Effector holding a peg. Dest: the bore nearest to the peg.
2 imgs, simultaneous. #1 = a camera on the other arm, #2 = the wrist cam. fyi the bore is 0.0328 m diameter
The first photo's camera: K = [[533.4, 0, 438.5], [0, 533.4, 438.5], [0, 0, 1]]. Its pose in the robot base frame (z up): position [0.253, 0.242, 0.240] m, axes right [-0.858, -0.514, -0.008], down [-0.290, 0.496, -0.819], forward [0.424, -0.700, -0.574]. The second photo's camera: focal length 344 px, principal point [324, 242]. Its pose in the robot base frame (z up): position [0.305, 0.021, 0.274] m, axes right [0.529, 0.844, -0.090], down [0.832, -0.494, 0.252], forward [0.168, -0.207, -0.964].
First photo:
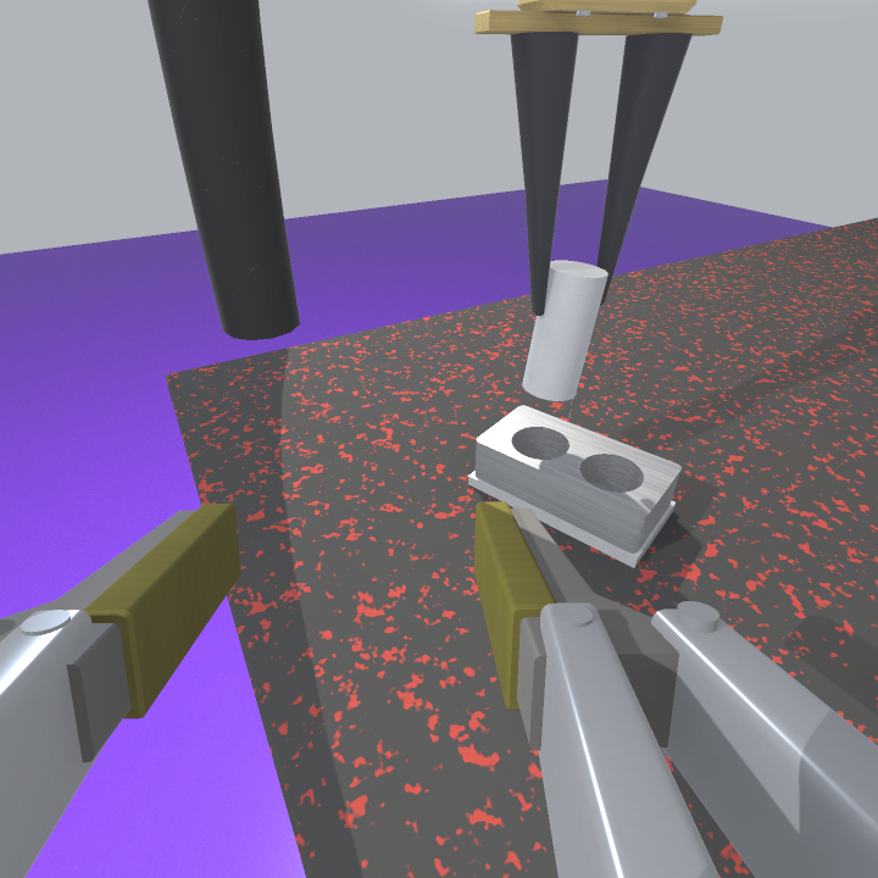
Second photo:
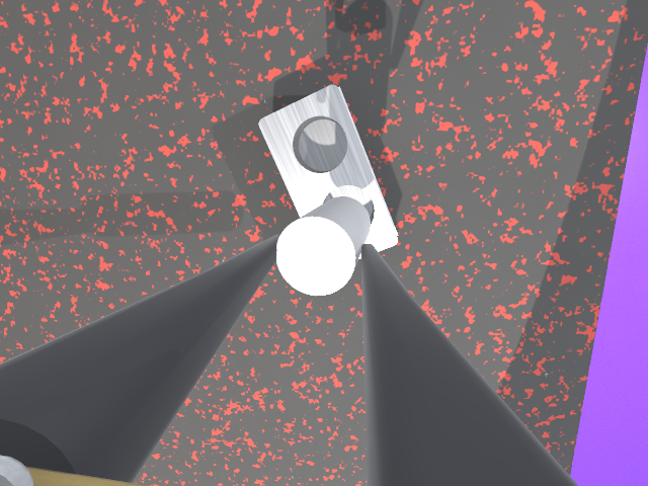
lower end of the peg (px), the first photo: [548, 388]
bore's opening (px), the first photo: [540, 442]
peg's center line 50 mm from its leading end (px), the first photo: [570, 297]
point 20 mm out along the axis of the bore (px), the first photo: [544, 413]
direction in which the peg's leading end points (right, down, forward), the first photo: [-0.10, 0.84, 0.54]
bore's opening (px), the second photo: [347, 211]
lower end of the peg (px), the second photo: [343, 223]
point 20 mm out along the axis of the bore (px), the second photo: [347, 217]
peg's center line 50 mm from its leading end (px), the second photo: [323, 247]
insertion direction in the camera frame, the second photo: [0.09, -0.25, 0.96]
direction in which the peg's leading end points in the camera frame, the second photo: [0.21, -0.23, 0.95]
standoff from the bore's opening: 34.9 mm
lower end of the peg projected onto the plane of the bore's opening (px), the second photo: [345, 212]
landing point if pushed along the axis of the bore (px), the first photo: [542, 441]
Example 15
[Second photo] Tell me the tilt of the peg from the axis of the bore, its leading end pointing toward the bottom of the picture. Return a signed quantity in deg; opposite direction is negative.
1
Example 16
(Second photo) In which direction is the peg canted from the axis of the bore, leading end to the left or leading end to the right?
right
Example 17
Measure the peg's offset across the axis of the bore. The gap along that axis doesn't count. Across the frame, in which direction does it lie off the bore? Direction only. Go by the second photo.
left
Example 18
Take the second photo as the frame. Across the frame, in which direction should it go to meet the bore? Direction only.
right
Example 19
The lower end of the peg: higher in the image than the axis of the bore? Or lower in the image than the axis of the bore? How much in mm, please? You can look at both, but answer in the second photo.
lower, 0.6 mm
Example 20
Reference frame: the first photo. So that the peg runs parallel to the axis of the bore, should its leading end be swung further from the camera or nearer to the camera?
further
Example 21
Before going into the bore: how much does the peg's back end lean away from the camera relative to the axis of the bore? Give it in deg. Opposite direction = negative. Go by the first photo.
4
